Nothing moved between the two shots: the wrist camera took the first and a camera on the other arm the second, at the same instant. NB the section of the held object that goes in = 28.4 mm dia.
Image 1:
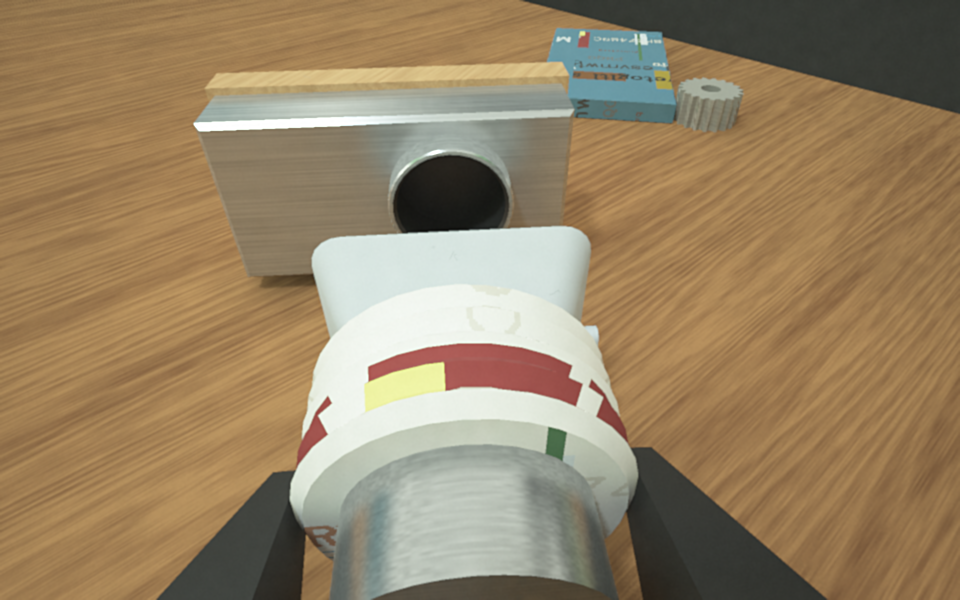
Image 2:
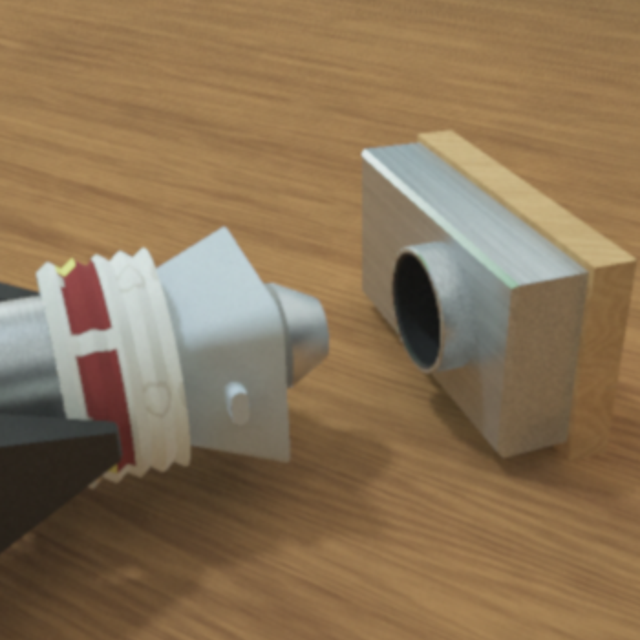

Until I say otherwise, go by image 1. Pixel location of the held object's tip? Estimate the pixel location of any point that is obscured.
[453, 268]
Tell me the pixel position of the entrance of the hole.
[451, 208]
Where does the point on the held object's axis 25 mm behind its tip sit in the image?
[457, 337]
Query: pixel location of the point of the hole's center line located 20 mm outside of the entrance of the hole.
[454, 248]
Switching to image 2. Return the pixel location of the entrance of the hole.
[415, 311]
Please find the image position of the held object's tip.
[318, 328]
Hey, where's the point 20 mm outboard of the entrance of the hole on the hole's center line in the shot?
[348, 323]
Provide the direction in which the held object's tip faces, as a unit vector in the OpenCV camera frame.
[0.90, -0.18, 0.39]
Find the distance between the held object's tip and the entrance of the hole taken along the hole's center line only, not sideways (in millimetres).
28.4
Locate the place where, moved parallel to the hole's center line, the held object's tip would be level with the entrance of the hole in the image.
[414, 310]
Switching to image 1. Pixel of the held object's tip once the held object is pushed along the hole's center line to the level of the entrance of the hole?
[449, 208]
